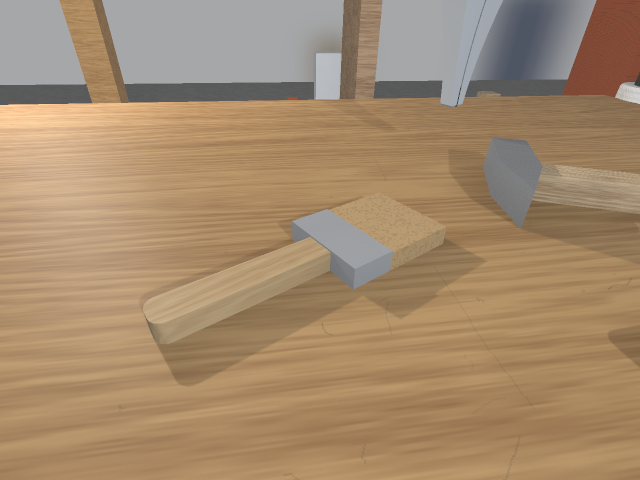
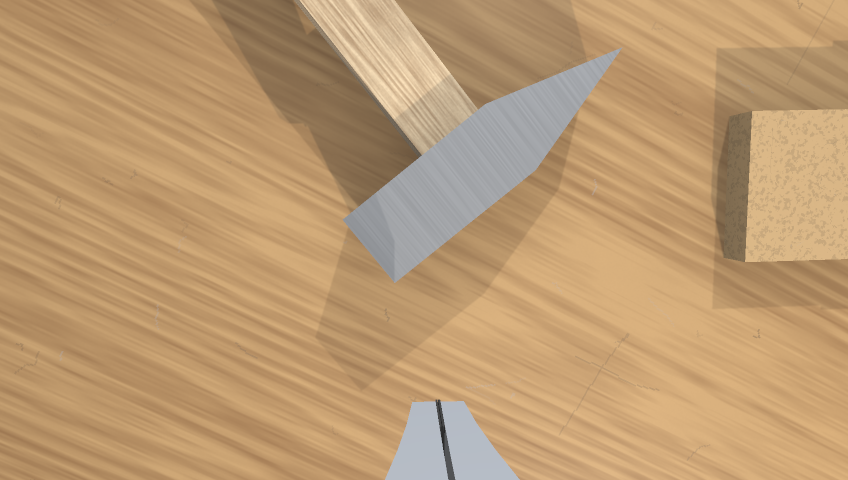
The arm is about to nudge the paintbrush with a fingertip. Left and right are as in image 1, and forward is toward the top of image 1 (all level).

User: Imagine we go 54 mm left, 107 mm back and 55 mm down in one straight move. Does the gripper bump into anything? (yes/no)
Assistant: yes
